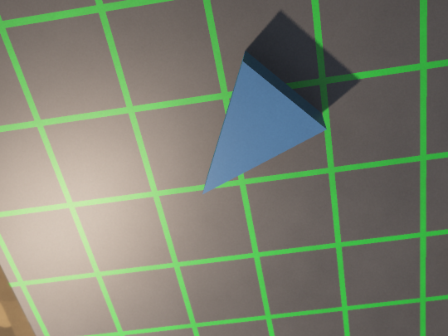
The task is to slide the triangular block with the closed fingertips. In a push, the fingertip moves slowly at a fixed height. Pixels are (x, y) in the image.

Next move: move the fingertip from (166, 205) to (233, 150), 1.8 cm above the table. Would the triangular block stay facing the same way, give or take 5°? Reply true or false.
false
